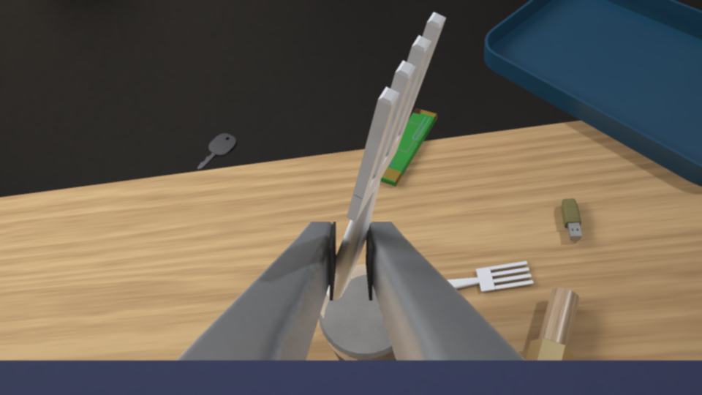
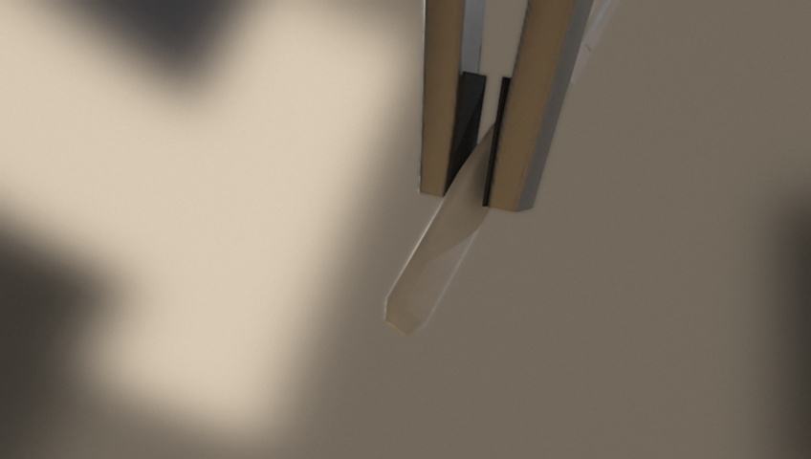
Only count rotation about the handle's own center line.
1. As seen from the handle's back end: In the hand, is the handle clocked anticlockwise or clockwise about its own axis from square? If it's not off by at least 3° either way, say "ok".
clockwise
